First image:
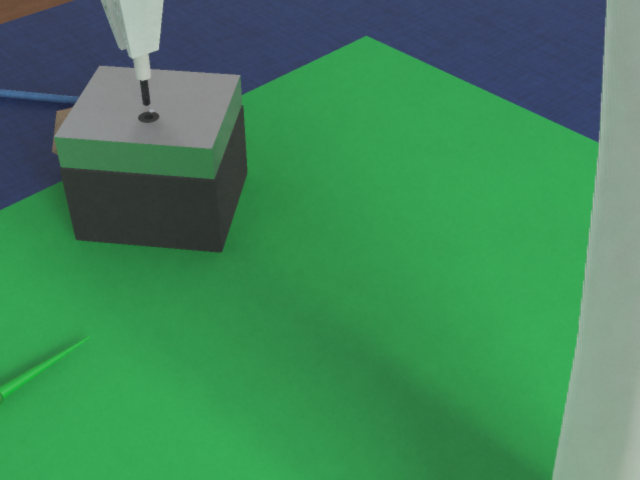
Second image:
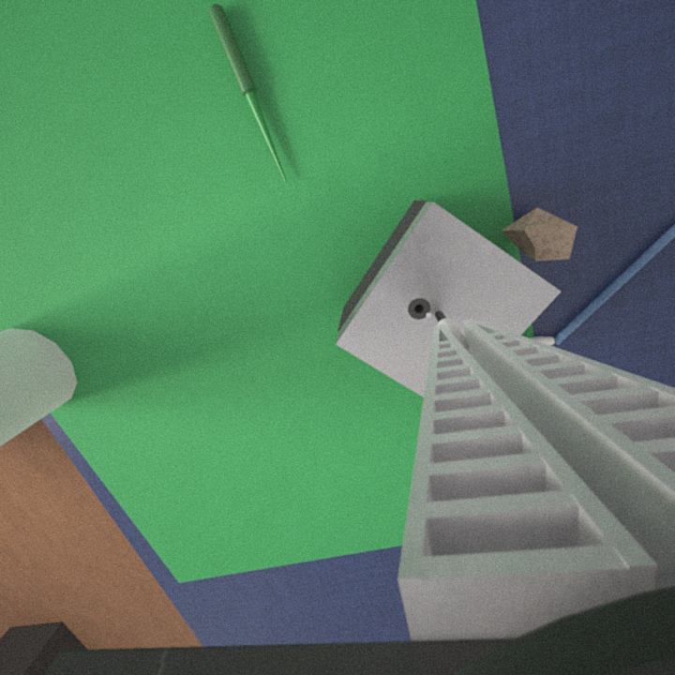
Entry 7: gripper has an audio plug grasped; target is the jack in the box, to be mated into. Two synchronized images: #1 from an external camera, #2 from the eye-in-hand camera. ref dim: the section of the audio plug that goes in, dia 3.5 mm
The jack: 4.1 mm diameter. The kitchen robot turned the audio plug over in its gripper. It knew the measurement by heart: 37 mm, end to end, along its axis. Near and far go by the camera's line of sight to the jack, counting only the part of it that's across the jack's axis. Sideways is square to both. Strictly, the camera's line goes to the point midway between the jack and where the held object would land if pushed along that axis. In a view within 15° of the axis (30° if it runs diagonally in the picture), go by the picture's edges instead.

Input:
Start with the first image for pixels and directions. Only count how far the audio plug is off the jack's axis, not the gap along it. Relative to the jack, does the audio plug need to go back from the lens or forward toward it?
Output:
Forward toward the lens, 8.0 mm.
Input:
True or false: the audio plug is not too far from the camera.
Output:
False
